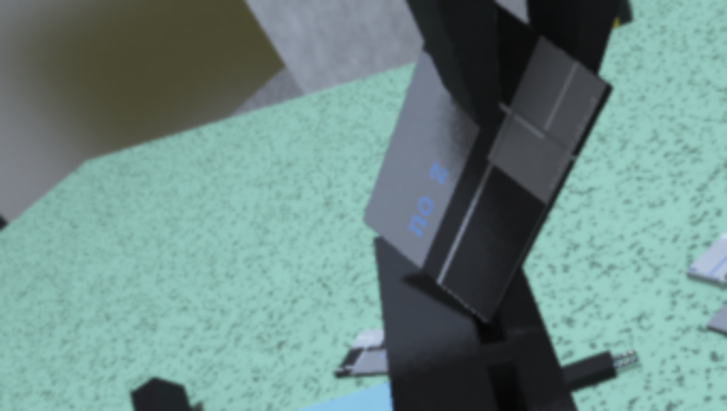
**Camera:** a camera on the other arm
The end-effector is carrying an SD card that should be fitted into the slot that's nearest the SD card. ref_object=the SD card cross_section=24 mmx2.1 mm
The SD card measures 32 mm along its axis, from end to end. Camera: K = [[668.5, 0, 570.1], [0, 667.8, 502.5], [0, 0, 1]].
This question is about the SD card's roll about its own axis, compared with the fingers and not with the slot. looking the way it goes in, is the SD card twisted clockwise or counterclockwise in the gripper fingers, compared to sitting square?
counterclockwise
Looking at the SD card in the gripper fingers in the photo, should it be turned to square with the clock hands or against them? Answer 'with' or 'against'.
with
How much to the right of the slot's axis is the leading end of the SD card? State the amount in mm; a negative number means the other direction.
-7
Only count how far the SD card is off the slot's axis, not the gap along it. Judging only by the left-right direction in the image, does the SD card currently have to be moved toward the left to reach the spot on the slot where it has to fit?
No
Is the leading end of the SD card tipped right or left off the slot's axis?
Left
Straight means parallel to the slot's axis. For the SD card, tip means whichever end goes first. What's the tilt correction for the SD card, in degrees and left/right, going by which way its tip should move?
33° right
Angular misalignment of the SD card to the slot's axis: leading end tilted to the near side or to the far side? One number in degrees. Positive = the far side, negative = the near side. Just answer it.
-4
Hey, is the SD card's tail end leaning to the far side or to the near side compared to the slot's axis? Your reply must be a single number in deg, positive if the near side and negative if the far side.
-4
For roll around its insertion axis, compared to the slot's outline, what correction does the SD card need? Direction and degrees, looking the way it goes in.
Clockwise 43°
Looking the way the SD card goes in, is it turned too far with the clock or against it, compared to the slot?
Against it
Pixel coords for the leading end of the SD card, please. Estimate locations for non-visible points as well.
[427, 271]
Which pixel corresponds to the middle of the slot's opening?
[479, 291]
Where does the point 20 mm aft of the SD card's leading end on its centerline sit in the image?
[487, 130]
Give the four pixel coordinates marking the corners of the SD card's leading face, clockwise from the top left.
[361, 221], [371, 221], [494, 321], [486, 323]
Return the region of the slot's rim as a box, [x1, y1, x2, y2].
[456, 248, 506, 343]
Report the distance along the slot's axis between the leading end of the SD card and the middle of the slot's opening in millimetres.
5 mm
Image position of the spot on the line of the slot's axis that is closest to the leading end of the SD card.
[473, 259]
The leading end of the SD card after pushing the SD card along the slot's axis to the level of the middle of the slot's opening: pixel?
[434, 304]
